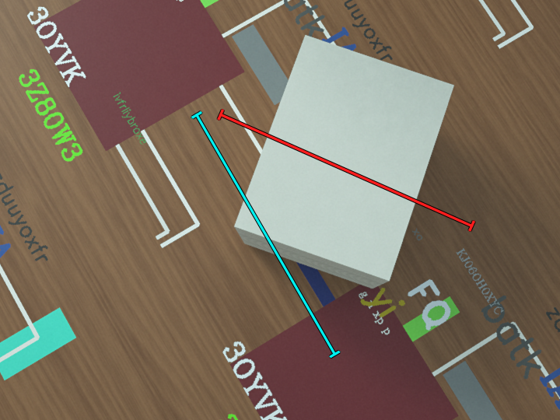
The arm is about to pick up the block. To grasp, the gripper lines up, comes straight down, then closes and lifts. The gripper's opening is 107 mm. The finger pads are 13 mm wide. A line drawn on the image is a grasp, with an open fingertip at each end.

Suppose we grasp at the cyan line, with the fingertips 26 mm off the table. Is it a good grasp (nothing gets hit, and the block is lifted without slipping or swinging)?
No.
